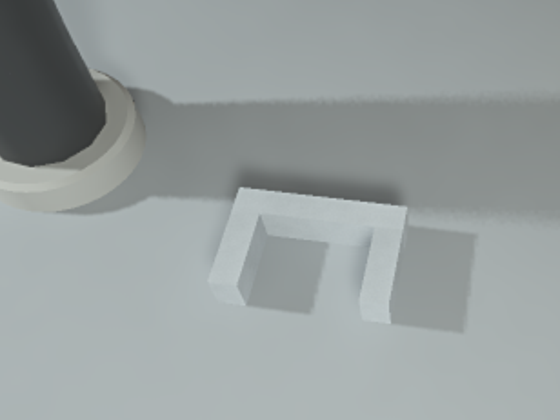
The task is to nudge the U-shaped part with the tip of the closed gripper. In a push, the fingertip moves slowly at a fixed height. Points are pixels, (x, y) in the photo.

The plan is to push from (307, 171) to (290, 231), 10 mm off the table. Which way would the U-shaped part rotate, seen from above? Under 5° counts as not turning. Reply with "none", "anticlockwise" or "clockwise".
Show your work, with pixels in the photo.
In the photo, it goes mostly down.
The center of mass is at (316, 242).
The push's line passes left of the center of mass.
Pushing down, left of the center of mass, turns it counterclockwise.
Answer: anticlockwise
